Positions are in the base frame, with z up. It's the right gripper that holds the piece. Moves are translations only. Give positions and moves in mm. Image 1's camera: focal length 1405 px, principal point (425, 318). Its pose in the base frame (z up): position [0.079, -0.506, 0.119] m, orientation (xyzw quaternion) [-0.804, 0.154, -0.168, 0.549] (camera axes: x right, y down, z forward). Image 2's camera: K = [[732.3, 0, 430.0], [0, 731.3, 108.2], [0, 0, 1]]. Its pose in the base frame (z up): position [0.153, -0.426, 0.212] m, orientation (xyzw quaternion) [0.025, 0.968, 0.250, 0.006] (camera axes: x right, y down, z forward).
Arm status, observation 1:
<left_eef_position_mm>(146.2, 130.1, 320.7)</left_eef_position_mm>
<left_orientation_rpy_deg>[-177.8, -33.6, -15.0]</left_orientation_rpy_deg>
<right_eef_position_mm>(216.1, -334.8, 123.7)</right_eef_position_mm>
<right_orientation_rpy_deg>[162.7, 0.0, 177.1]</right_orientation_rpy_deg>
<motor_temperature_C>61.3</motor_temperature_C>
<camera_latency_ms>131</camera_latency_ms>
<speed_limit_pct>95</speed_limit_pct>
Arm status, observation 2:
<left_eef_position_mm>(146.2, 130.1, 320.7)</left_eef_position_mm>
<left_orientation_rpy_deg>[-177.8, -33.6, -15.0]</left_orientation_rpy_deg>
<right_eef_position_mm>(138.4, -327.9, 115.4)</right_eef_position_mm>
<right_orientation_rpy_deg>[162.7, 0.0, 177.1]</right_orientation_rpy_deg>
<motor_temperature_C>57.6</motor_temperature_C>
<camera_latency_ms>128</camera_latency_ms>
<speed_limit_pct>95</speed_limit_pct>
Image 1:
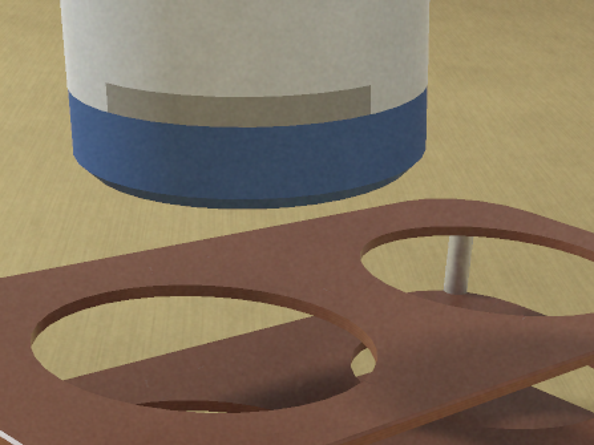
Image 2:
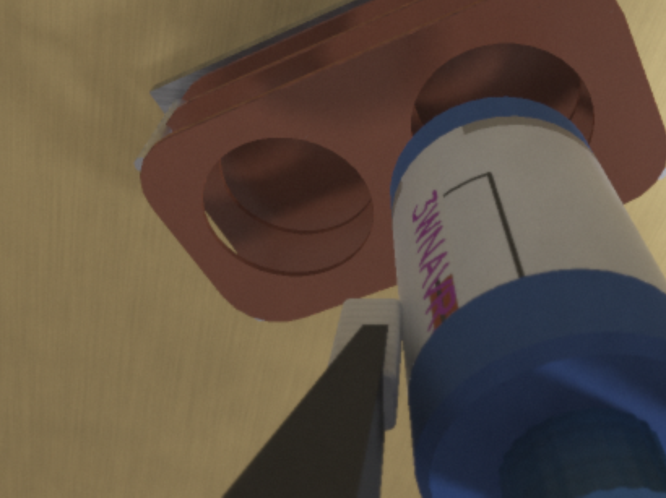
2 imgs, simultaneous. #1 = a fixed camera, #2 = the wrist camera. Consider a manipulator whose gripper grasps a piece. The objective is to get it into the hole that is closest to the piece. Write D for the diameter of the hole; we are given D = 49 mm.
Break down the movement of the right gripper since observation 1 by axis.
(-77.7, 6.9, -8.3)

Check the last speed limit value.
95%

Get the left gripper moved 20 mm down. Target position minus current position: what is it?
(0.0, 0.0, -20.0)
